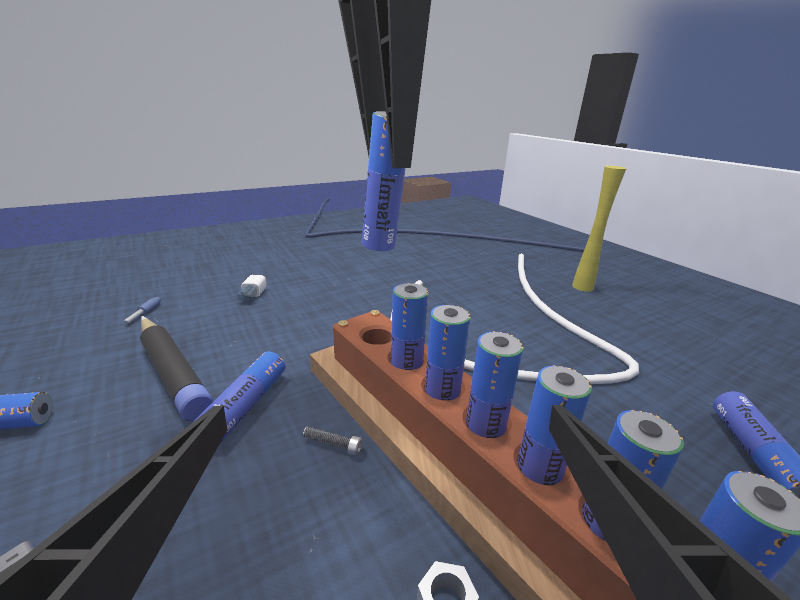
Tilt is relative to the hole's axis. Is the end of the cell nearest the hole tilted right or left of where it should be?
left
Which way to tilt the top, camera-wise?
Away from the camera.
